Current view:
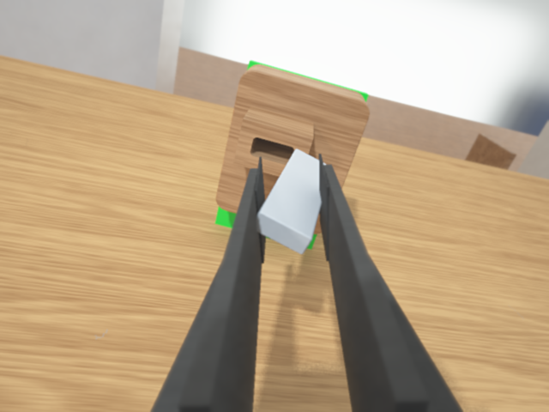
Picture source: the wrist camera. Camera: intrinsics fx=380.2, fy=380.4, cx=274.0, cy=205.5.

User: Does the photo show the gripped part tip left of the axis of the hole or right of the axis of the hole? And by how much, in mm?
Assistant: right, 16 mm
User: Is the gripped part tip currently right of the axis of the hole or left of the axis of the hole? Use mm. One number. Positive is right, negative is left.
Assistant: 16
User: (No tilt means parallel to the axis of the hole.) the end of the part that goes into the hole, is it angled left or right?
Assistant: right
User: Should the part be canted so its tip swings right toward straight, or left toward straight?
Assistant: Left
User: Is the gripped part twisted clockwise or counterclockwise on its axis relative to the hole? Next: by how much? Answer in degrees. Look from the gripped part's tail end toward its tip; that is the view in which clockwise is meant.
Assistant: clockwise, 10.0°
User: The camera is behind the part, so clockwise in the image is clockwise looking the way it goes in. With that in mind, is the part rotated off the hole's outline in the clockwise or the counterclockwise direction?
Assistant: It's rotated off in the clockwise direction.
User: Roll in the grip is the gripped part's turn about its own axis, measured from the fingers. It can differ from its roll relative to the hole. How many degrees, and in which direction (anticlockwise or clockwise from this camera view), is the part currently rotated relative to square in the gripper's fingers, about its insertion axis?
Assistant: 28.3°, clockwise
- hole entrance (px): [272, 151]
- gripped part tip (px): [310, 164]
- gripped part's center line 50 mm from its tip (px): [284, 225]
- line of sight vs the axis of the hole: 20.3°
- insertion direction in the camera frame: [0.09, -0.46, 0.88]
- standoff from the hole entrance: 11 mm
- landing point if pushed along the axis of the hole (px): [310, 153]
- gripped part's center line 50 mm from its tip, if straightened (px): [308, 232]
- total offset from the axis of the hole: 16 mm
